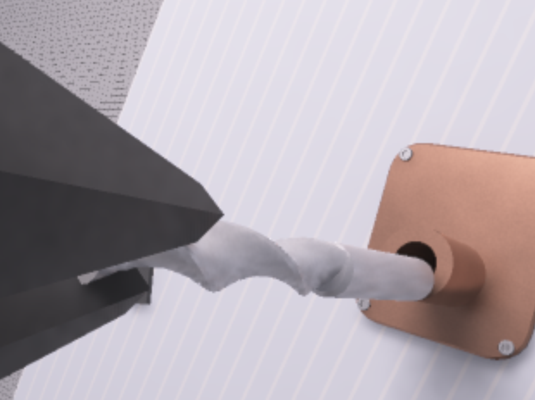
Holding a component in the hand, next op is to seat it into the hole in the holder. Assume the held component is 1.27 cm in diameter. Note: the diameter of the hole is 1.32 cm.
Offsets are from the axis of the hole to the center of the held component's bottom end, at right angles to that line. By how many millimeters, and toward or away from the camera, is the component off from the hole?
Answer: 2 mm toward the camera.

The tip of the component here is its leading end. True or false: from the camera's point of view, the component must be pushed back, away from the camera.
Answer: True

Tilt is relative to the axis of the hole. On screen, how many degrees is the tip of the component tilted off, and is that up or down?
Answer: 3°, up

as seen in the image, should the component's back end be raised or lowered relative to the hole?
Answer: it should be raised.

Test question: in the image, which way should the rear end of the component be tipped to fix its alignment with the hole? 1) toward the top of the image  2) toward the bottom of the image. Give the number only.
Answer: 1

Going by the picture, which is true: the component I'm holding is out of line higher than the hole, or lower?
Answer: lower

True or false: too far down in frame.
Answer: True

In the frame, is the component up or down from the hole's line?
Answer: It's down from the line in the frame.
